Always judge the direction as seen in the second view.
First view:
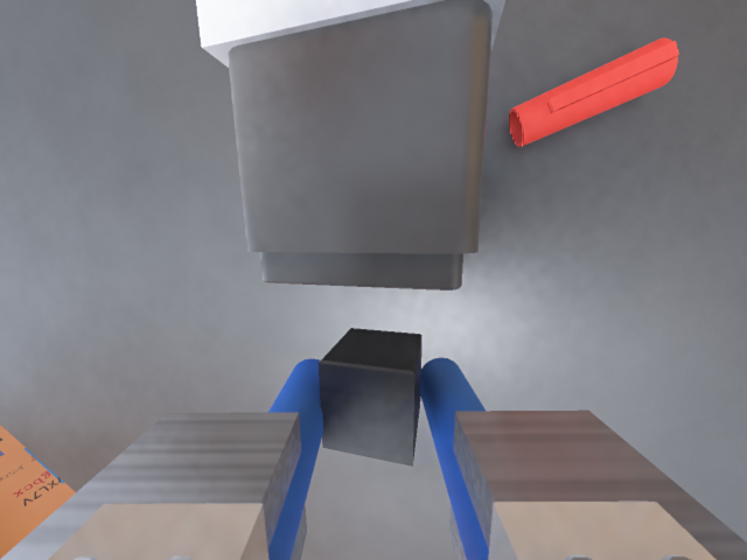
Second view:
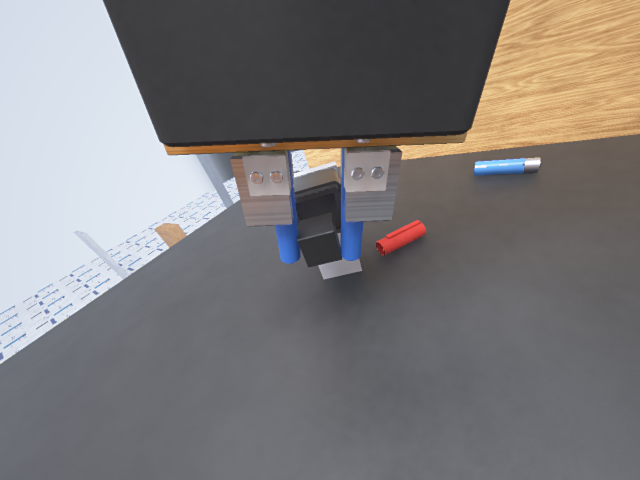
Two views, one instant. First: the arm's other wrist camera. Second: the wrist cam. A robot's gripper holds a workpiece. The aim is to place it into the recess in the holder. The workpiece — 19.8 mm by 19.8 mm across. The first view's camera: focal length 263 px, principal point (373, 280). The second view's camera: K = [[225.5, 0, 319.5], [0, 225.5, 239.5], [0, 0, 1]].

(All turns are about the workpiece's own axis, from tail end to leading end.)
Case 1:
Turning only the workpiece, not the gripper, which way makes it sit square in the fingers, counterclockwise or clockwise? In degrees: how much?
clockwise, 14°
